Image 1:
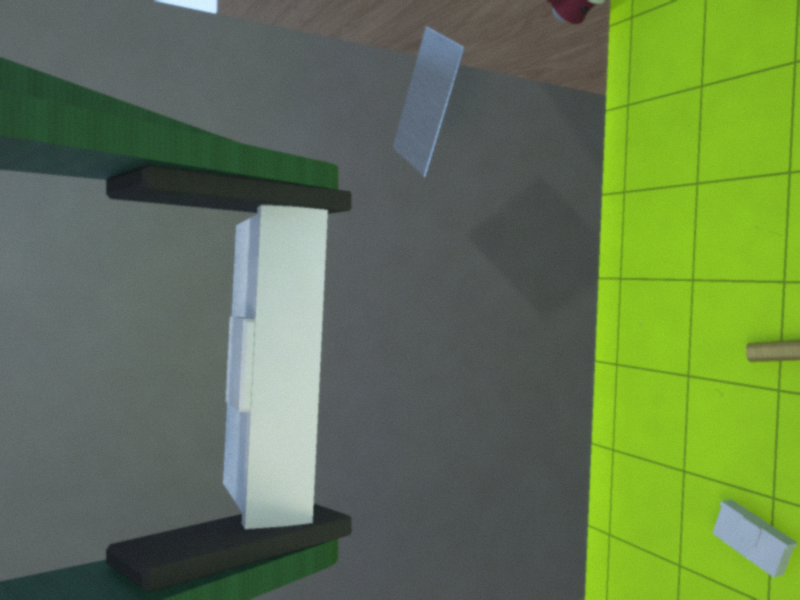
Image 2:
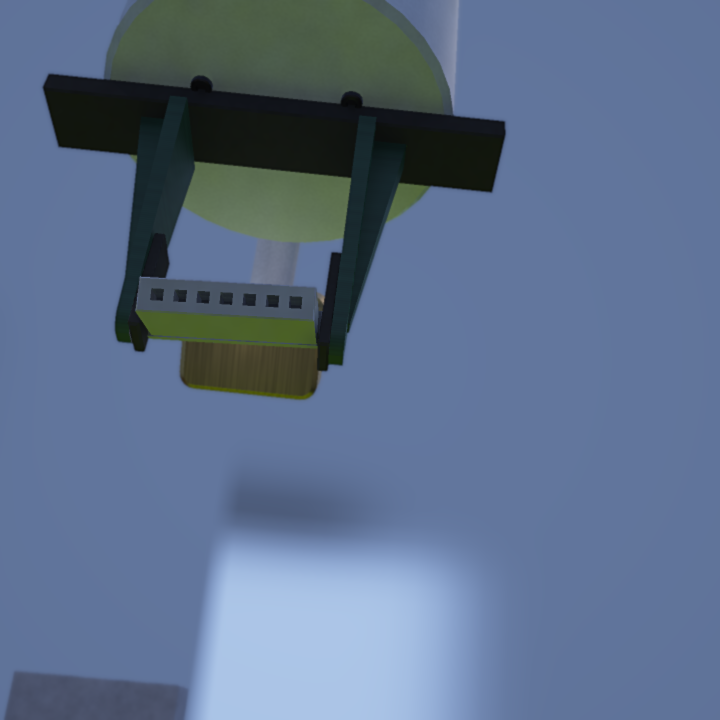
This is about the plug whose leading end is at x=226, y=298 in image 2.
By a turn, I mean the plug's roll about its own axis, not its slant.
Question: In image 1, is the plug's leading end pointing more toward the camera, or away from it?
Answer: away
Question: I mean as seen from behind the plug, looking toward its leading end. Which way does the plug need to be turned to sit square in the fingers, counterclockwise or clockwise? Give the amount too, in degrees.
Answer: counterclockwise, 3 degrees
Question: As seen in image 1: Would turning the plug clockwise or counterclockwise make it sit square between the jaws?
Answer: counterclockwise
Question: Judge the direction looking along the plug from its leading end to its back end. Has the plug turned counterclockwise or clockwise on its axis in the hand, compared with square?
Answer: counterclockwise
